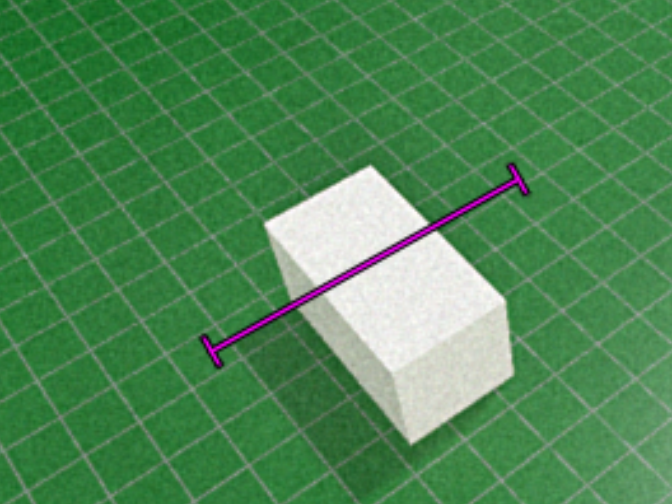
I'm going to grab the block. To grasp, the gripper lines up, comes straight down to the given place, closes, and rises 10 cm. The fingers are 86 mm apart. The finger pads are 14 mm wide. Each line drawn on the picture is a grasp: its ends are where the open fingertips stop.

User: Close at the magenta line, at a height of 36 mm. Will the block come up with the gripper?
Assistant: No.
